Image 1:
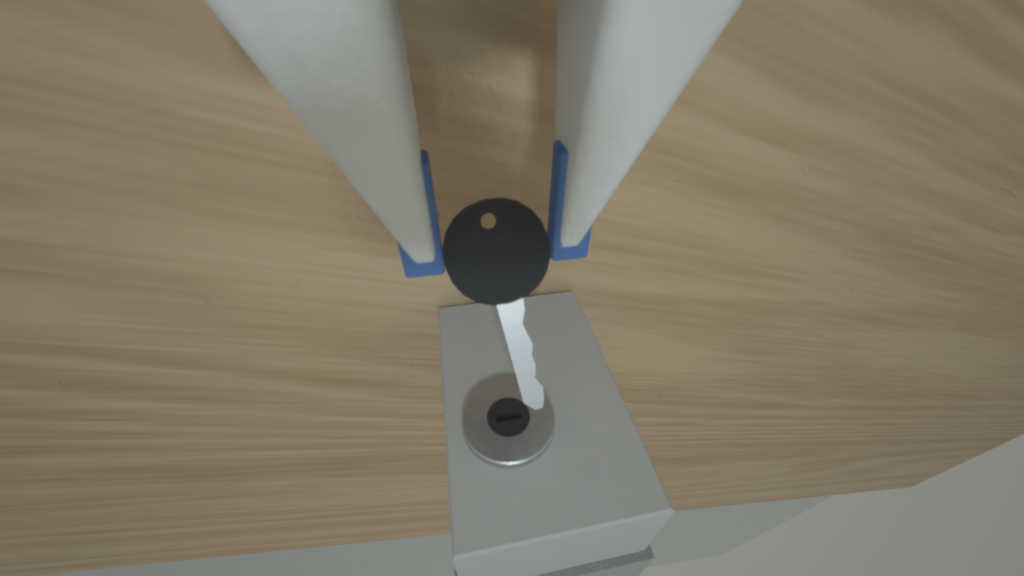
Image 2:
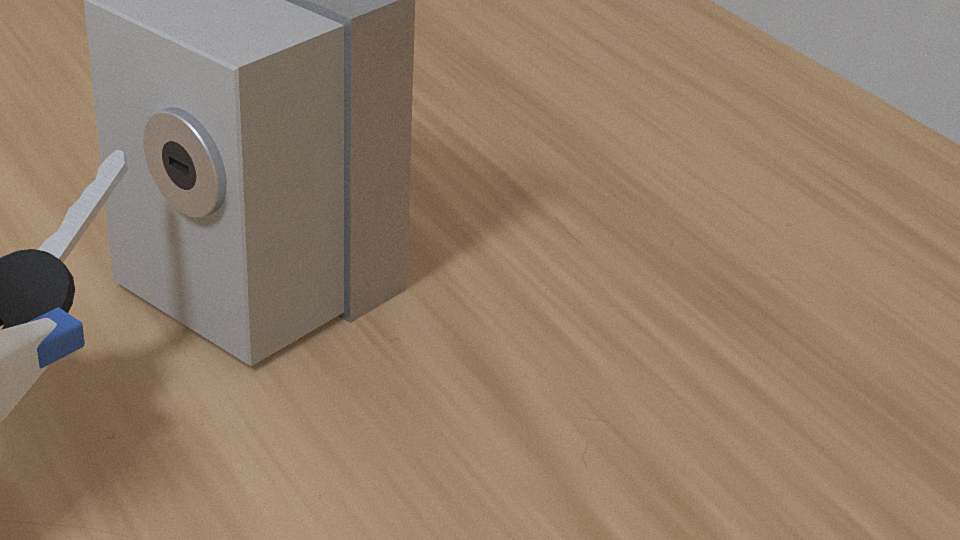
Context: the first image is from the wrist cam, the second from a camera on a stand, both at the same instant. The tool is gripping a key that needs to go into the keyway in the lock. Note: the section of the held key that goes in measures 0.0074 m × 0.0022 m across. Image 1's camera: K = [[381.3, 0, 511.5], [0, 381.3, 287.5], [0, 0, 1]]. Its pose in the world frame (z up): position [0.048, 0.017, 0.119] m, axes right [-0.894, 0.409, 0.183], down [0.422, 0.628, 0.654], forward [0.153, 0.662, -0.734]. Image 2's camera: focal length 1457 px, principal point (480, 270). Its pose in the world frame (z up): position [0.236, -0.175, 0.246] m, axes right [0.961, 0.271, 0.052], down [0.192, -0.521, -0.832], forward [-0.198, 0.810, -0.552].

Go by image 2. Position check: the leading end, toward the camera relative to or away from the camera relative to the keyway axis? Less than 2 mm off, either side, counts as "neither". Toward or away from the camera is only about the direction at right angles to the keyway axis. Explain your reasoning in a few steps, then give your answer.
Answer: Image 2: leading end at (121, 153), keyway at (178, 165)
Image 1: leading end at (538, 406), keyway at (508, 416)
Let g be the gap along the axis, d the offset away from image 2's camera, and s the offset downward in image 2
s ≈ -8.5 mm
In image 2 it looks 11.5 mm out along the axis: 0.84 g + 0.54 d + 0.01 s = 11.5
In image 1 it looks 8.5 mm across the axis (right is positive): 0.71 d - 0.7 s = 8.5
Solving: g = 11.5 mm, d = 3.6 mm
So: away
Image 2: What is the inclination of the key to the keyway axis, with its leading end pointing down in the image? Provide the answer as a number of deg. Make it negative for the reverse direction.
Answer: -30
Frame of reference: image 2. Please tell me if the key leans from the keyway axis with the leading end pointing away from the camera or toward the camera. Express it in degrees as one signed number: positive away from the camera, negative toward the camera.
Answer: -10
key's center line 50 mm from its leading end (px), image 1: (492, 234)
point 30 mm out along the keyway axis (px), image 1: (507, 355)
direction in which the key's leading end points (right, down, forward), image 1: [0.25, 0.94, 0.23]
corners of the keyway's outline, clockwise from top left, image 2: (168, 155), (188, 166), (189, 175), (169, 164)
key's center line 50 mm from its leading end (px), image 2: (7, 317)
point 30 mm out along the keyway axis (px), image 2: (82, 208)
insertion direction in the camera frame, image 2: [0.65, -0.39, 0.65]
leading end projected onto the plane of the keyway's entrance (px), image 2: (158, 137)
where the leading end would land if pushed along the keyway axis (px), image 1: (536, 427)
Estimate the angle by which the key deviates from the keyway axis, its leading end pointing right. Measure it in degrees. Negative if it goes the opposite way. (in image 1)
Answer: 16
